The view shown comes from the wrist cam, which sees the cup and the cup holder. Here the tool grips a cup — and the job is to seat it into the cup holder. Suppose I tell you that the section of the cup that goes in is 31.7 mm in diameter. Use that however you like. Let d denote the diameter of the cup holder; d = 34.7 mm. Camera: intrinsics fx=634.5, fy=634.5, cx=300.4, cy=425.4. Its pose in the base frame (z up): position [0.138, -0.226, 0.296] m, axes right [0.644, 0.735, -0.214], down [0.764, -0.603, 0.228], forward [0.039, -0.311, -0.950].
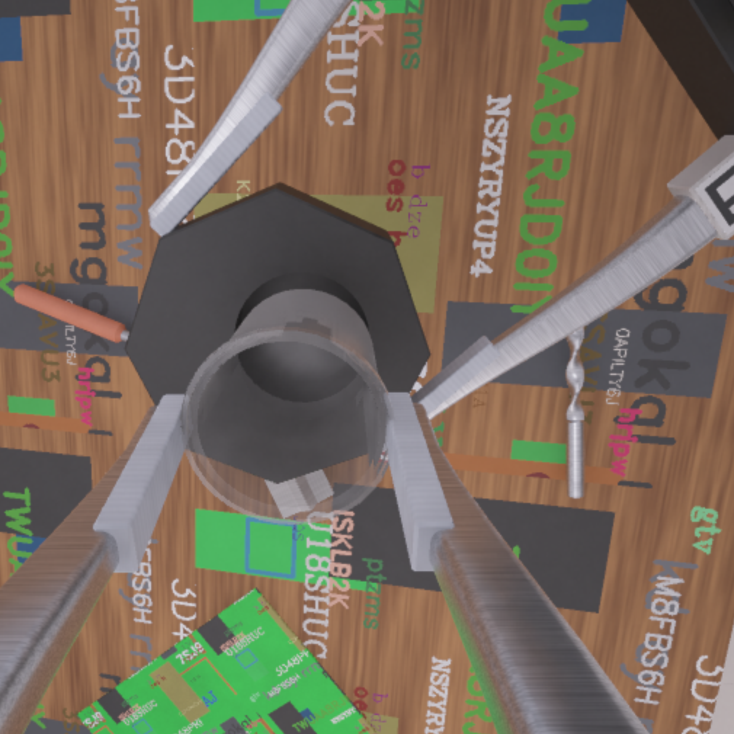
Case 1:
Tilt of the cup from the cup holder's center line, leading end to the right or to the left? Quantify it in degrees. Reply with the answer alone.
Right, 3°
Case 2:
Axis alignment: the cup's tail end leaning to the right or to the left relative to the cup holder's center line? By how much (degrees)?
Left, 3°
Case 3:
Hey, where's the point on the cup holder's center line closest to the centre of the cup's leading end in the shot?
[299, 366]
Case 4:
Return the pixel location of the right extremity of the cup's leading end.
[373, 365]
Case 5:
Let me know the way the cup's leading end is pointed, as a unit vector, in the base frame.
[-0.24, 0.04, -0.97]
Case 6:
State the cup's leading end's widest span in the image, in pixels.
139 px
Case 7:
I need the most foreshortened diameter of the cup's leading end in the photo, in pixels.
131 px
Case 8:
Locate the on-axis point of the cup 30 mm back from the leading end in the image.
[291, 412]
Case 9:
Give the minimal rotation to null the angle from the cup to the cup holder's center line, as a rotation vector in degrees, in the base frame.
[-2, 2, 1]
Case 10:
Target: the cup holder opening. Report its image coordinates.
[301, 340]
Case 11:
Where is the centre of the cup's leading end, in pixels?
[303, 358]
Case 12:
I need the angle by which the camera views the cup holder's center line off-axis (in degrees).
18°
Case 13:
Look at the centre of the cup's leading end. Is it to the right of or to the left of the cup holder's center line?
Right
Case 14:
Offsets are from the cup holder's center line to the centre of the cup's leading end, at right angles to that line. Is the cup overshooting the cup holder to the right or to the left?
right
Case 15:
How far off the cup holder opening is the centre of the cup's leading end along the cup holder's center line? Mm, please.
19.7 mm
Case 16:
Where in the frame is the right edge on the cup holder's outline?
[368, 345]
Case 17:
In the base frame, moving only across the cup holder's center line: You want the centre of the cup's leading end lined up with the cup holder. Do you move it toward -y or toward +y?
-y
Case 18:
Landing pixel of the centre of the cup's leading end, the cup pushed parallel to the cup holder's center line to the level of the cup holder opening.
[305, 332]
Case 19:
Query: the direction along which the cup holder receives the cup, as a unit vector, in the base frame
[-0.27, 0.00, -0.96]
